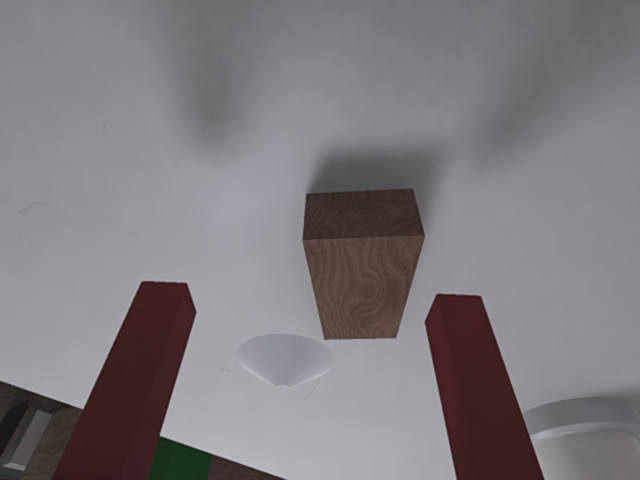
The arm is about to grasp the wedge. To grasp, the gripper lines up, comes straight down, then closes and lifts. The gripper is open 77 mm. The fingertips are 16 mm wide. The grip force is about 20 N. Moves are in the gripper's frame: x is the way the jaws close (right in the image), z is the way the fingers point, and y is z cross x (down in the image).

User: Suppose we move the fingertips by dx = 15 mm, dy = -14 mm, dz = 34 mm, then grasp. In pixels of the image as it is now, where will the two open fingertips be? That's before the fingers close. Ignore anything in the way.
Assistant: (251, 197) and (462, 206)

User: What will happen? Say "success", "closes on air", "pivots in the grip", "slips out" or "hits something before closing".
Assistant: success

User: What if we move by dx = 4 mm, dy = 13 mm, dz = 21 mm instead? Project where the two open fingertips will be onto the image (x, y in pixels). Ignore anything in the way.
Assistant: (225, 272) and (422, 281)

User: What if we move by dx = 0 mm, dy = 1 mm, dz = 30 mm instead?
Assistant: (214, 233) and (414, 242)

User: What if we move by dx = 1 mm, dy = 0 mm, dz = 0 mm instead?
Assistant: (195, 295) and (431, 305)

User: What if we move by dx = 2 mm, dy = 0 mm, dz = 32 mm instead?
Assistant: (219, 228) and (418, 237)
